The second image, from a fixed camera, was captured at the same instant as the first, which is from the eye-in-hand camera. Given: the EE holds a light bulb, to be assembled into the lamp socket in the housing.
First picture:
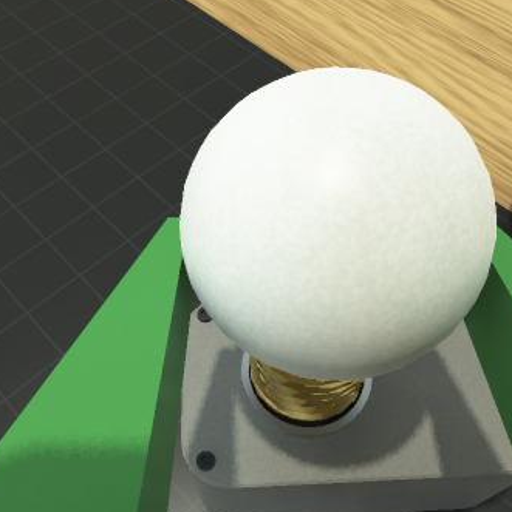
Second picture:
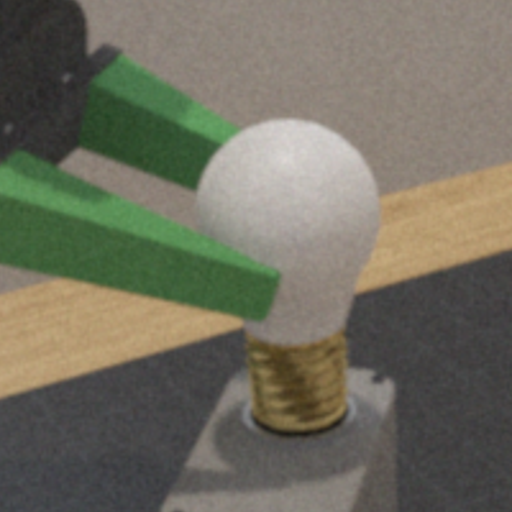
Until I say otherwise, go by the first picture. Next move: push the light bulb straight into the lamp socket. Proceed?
Yes. It's lined up and straight, so slide it straight in.
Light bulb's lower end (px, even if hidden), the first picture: (306, 367)
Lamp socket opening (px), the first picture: (306, 369)
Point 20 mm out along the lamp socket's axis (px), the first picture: (314, 331)
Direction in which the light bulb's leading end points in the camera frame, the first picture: [0.00, 0.55, 0.84]
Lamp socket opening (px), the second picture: (299, 411)
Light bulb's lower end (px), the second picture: (299, 406)
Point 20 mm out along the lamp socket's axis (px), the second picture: (295, 344)
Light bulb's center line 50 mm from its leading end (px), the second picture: (289, 232)
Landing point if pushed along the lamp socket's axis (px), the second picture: (299, 410)
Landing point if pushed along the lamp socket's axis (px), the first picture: (306, 369)
